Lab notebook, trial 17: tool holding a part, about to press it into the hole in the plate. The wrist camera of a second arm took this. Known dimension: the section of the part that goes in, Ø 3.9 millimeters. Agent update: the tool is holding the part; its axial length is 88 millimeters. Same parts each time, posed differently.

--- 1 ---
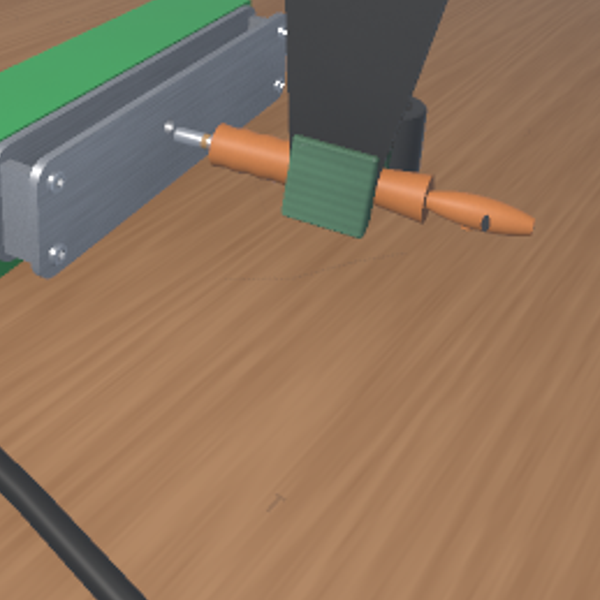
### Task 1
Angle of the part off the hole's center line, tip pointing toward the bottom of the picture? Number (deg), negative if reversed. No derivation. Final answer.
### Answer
2
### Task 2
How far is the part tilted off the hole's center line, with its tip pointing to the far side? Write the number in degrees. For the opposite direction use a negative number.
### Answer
-3
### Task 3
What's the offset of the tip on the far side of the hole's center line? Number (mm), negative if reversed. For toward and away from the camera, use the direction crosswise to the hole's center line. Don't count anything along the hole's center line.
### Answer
0
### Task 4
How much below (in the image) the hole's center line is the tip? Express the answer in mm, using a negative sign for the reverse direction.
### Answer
1
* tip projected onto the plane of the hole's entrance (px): (168,131)

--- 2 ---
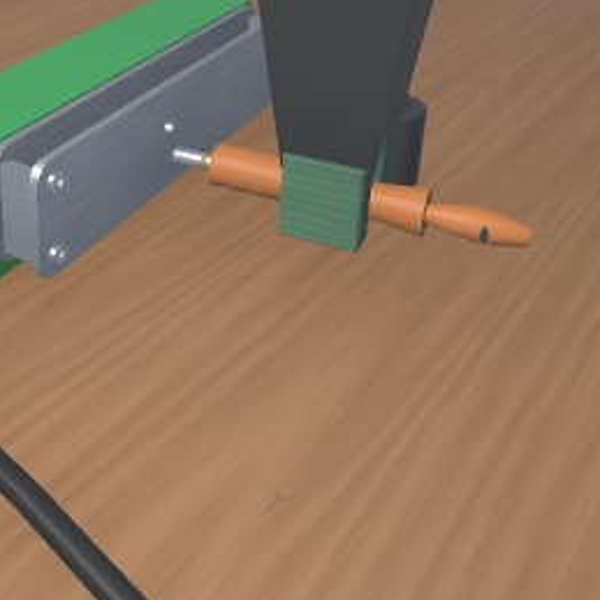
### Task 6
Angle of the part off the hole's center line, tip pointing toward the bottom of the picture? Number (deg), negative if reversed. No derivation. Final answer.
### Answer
4
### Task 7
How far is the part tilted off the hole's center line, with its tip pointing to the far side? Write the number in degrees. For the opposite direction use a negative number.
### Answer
-5
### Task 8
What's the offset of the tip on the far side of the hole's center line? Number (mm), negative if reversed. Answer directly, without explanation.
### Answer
4
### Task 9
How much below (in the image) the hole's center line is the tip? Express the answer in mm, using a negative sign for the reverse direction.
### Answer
6
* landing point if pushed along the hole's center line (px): (168,151)

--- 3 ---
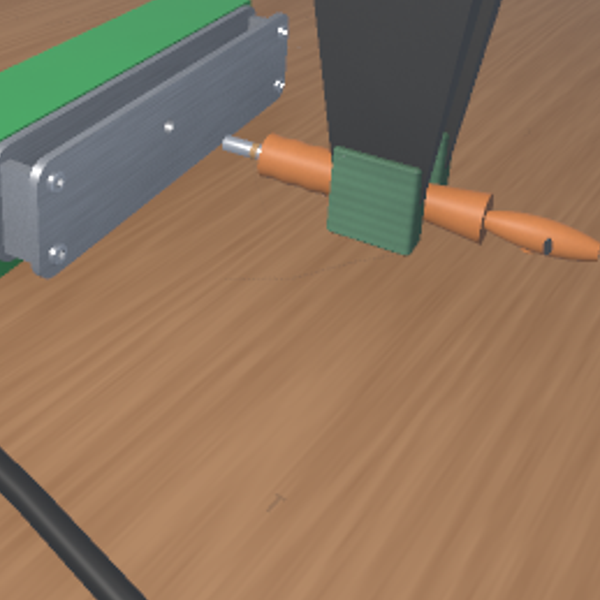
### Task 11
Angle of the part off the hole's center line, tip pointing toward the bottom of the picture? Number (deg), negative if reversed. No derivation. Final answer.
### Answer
0
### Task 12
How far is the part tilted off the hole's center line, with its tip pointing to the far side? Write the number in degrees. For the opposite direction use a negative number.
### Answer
0
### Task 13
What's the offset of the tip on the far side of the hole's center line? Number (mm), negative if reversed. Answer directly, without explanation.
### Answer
0
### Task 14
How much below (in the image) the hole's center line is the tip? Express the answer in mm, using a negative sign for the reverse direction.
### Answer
0
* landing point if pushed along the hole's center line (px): (169,125)

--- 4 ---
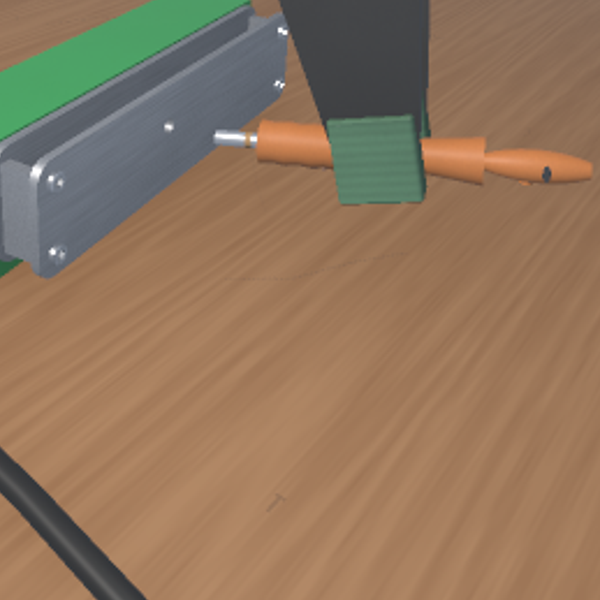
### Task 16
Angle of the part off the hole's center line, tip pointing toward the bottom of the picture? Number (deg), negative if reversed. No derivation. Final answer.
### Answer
11
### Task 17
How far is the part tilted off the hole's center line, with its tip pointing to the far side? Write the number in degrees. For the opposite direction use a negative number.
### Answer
-9
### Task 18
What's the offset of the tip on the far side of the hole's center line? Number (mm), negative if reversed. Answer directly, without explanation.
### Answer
1
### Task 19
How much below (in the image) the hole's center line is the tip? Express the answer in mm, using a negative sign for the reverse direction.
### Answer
-1
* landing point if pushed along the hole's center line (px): (171,124)
